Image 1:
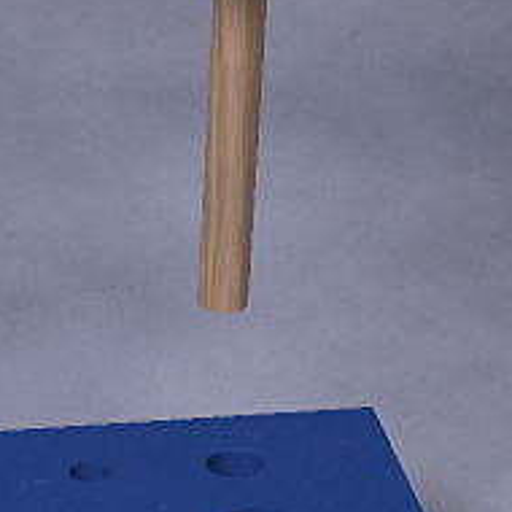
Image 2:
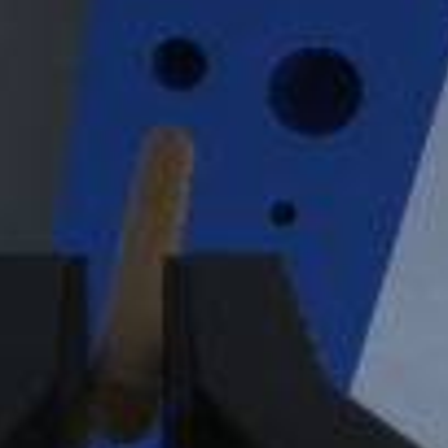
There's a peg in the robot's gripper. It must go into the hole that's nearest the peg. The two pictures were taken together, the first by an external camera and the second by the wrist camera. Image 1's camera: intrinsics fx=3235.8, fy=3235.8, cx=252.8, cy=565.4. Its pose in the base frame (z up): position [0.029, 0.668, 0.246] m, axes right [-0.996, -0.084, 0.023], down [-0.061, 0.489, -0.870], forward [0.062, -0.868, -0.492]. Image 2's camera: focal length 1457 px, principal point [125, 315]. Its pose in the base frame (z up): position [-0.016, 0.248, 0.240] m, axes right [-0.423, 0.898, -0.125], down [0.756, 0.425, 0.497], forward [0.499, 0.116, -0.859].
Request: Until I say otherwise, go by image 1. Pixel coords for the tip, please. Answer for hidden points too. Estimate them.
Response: [222, 302]
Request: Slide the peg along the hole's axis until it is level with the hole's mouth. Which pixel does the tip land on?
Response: [219, 468]
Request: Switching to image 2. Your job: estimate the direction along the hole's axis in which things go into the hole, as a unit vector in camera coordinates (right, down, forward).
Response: [0.12, -0.50, 0.86]
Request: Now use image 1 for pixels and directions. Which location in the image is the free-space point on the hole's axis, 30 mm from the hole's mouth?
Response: [239, 268]
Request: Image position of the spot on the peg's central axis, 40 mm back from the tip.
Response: [238, 27]
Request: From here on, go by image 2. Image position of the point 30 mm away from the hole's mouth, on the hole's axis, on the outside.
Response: [157, 142]
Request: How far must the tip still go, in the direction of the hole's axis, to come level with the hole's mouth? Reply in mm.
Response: 25.8 mm
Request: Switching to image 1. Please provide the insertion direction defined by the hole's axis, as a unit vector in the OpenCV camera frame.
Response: [-0.02, 0.87, 0.49]
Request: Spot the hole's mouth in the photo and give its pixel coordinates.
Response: [235, 462]
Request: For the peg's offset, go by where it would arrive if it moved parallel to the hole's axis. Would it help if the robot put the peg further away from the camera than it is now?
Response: Yes
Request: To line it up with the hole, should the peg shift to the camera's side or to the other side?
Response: the other side
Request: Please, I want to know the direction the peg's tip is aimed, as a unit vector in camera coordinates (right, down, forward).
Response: [-0.06, 0.86, 0.51]
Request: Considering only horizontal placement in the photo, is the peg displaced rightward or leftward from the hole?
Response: It's displaced leftward.
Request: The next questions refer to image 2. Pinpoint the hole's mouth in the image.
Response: [178, 64]
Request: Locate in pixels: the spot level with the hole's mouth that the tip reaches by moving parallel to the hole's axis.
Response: [184, 81]
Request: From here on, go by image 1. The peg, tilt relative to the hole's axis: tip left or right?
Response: Left
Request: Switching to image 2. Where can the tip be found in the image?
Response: [167, 149]
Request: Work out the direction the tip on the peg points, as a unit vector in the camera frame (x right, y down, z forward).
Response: [0.09, -0.48, 0.87]
